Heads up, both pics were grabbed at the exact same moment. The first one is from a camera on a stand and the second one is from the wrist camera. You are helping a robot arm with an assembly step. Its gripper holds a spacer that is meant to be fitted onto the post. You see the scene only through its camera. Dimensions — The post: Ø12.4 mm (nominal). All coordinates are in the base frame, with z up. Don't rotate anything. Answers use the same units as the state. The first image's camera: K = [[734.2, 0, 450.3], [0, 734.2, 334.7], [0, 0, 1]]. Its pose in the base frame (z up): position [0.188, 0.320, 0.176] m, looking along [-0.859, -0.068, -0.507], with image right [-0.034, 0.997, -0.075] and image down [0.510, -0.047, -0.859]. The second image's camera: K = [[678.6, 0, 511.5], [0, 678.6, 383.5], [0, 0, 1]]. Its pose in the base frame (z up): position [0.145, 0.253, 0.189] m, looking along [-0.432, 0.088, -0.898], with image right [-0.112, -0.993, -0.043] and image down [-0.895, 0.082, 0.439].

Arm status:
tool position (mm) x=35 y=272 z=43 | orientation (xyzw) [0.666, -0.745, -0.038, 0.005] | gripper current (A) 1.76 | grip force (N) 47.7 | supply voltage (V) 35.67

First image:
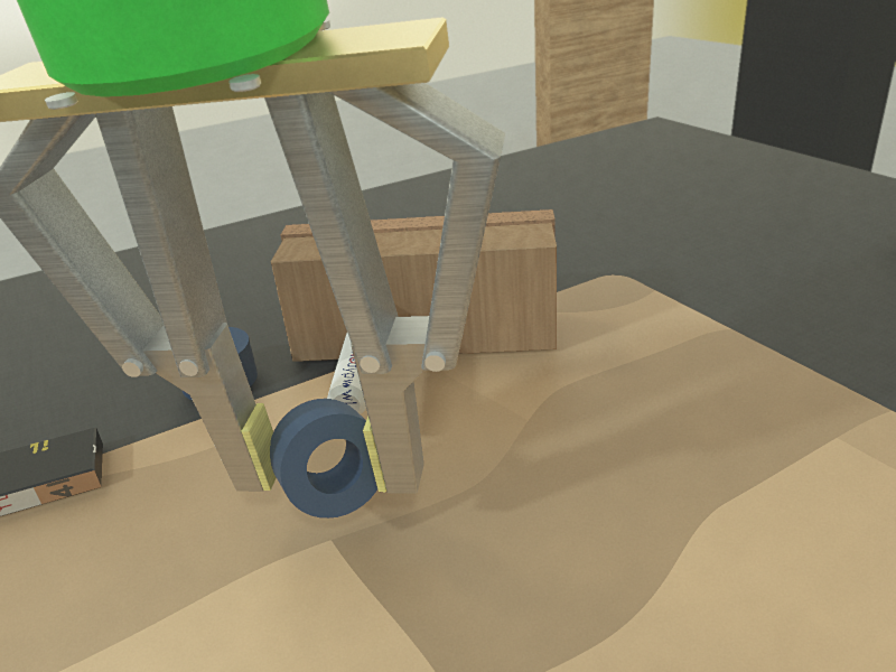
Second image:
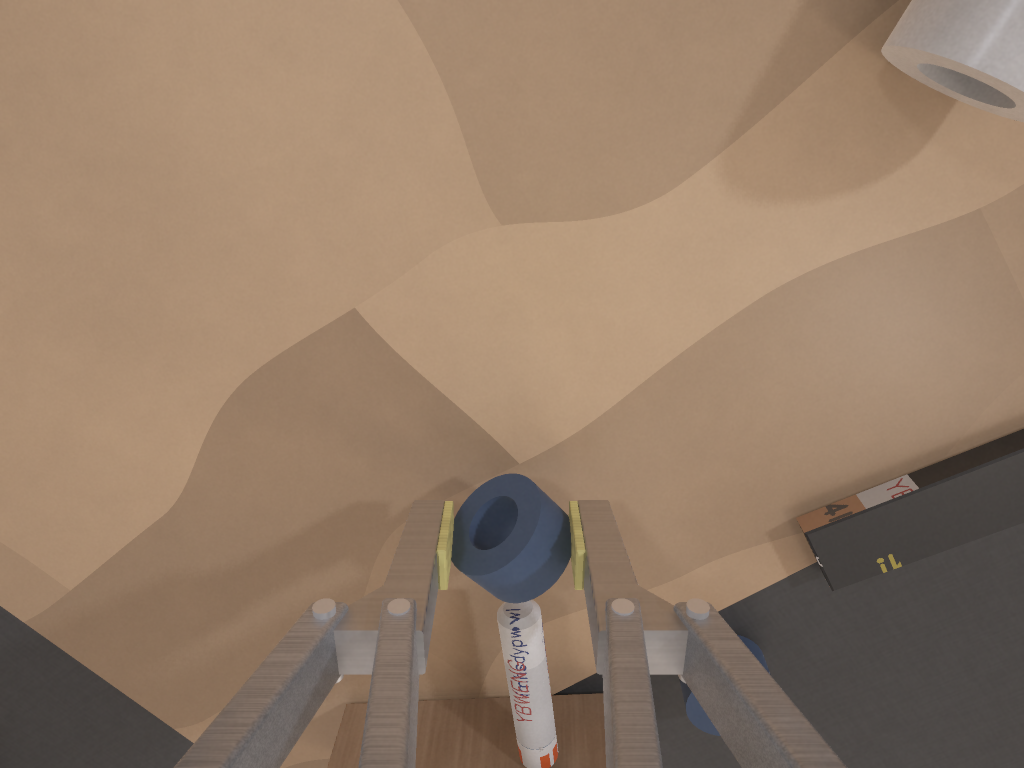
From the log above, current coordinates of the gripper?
x=35 y=272 z=43
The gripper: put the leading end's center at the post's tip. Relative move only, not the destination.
x=-19 y=5 z=1
